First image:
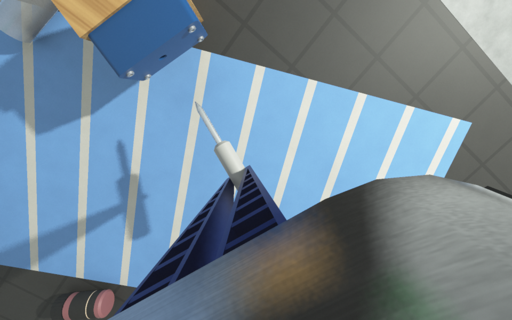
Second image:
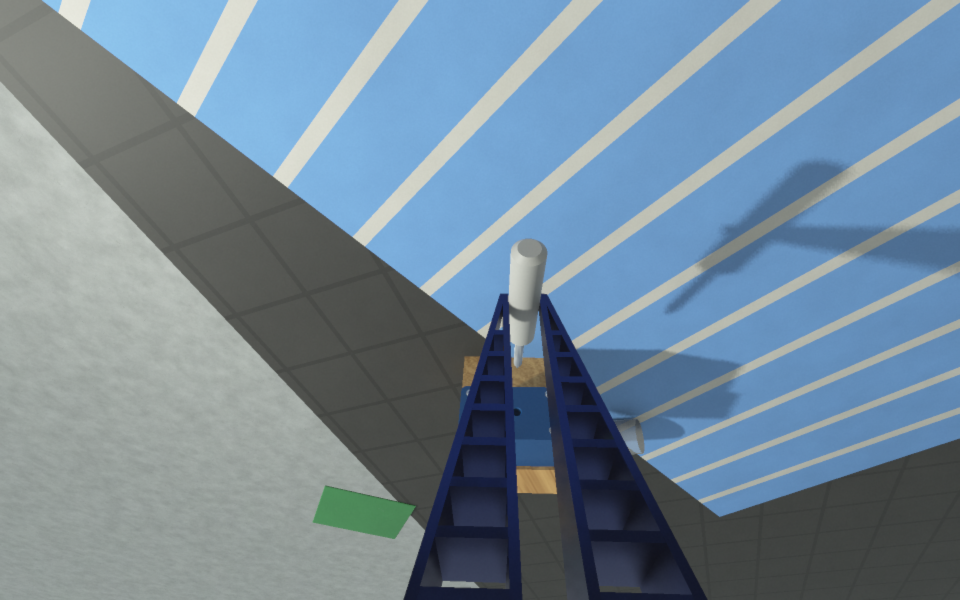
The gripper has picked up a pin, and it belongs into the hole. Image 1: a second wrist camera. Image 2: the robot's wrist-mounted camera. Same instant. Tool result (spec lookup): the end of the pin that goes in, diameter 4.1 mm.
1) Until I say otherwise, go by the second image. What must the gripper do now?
Swing the pin's tail end 19 degrees away from the camera, pivoting on its tip. Shift the pin 0.9 mm right and 2.1 mm toward the camera. Then guide it straight in.

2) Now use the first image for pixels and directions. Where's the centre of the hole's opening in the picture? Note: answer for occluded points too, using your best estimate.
[162, 57]

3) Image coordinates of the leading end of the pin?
[195, 101]

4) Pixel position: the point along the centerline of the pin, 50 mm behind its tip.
[233, 166]

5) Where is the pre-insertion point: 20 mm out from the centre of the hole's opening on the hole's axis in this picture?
[182, 86]

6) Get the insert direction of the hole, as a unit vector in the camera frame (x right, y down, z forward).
[-0.53, -0.81, -0.25]

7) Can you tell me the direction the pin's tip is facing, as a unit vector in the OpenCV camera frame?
[-0.51, -0.85, 0.07]

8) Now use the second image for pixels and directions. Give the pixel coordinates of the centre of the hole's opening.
[516, 411]

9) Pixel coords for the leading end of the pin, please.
[517, 367]

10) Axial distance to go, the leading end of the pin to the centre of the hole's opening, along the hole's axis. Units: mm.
31.7 mm

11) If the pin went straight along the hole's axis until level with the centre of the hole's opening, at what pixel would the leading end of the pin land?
[514, 408]

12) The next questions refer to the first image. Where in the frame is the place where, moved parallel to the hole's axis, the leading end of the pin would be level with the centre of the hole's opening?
[165, 57]
